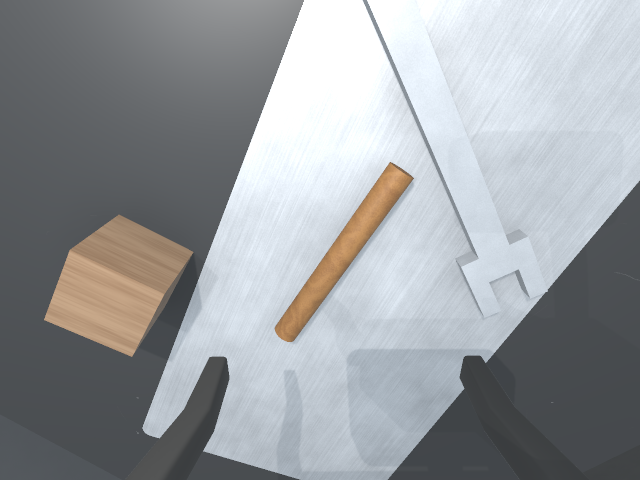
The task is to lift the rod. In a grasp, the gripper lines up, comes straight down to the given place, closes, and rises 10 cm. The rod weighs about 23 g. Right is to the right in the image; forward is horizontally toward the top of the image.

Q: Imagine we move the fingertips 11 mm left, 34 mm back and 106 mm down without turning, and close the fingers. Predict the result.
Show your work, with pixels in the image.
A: Open fingertips: (251, 295) and (385, 294)
Their height above the table: 15 mm
Way in: clear.
The fingers overlap it by 3 mm from their tips.
They meet a corner or a slope.
That's too steep for friction to hold.
Answer: It slips out of the fingers as they lift.

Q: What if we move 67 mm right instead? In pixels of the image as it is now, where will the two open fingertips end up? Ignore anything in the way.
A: (392, 368) and (625, 367)

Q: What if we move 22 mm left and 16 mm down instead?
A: (186, 342) and (399, 341)
